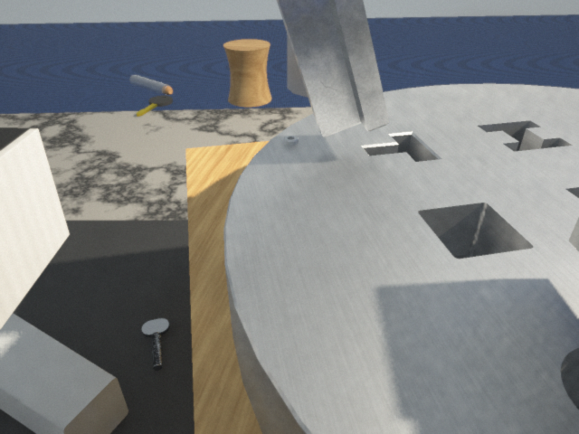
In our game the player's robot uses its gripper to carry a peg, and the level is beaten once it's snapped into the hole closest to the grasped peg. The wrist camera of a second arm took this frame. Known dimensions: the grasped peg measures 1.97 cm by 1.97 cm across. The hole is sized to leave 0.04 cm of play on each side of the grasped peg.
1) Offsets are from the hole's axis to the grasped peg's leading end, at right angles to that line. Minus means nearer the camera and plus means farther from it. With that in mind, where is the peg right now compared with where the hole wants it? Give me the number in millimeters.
-3.8 mm
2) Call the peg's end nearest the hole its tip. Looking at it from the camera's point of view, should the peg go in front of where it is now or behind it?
behind
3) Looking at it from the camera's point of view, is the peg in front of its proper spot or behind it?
front
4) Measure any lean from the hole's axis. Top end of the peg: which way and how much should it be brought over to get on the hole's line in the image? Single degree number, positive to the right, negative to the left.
17°
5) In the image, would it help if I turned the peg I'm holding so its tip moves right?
No
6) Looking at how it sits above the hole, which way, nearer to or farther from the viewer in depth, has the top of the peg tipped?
Toward the viewer
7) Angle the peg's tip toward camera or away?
toward
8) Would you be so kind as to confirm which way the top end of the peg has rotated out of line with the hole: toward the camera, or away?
Toward
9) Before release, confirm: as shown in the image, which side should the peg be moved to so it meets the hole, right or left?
Right
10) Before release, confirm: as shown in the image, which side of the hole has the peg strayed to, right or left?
Left
